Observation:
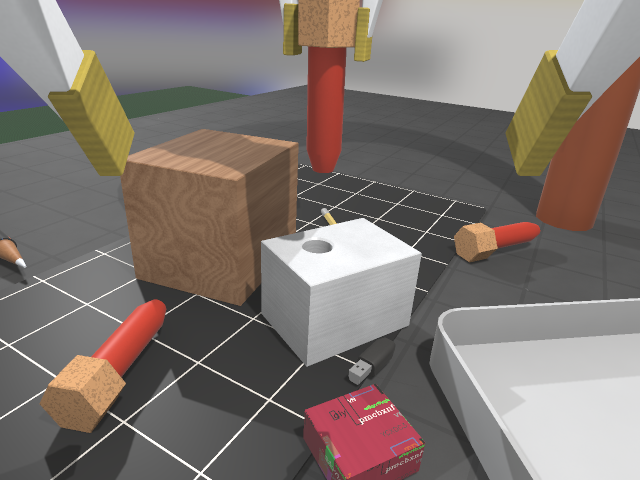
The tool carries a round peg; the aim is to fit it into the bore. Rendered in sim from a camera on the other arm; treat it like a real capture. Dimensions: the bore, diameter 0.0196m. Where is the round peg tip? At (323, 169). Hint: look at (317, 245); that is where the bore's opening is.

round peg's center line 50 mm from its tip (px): (326, 76)
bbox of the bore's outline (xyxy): [302, 238, 332, 252]
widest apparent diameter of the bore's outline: 31 px
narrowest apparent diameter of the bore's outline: 14 px
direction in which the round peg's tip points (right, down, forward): [-0.03, 0.89, 0.46]
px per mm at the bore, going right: 1.6
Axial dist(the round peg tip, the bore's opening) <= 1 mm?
no
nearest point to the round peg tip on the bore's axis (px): (322, 164)
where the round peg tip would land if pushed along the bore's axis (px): (318, 252)
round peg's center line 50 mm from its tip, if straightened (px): (328, 76)
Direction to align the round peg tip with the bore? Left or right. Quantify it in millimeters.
left, 1 mm
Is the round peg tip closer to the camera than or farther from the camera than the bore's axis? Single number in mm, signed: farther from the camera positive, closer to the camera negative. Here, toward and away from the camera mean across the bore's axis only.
-10
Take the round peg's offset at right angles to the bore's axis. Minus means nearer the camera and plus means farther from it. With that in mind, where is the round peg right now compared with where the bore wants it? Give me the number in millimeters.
-10 mm
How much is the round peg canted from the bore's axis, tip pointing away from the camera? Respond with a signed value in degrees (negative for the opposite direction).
1
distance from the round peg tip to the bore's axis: 10 mm
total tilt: 1°
